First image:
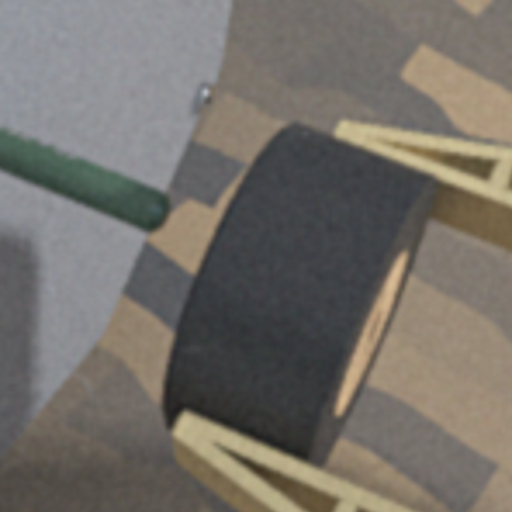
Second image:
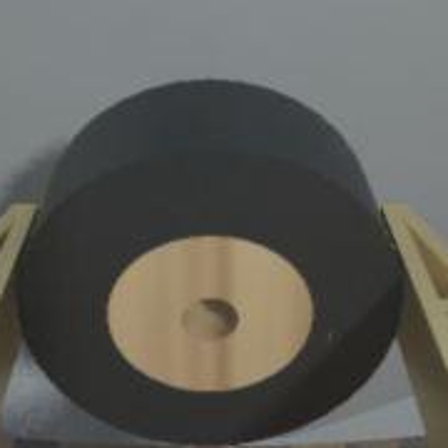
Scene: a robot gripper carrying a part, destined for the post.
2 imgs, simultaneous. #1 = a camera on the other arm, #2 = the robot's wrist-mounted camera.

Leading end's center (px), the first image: [233, 276]
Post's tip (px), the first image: [164, 216]
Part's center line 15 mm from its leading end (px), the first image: [337, 319]
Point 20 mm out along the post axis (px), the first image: [301, 272]
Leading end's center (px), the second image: [208, 227]
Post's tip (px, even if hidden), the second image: [225, 165]
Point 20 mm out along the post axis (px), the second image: [228, 238]
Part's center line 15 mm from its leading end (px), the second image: [209, 294]
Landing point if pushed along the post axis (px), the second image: [208, 187]
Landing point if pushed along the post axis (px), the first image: [158, 244]

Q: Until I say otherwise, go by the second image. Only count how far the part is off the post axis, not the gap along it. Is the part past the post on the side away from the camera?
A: Yes

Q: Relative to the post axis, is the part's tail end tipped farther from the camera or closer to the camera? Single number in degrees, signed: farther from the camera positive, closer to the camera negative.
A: 1.0

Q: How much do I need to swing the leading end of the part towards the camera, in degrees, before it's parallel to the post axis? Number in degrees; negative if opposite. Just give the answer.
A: -1.0

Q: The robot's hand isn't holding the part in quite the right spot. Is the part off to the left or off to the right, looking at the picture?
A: It's off to the left.
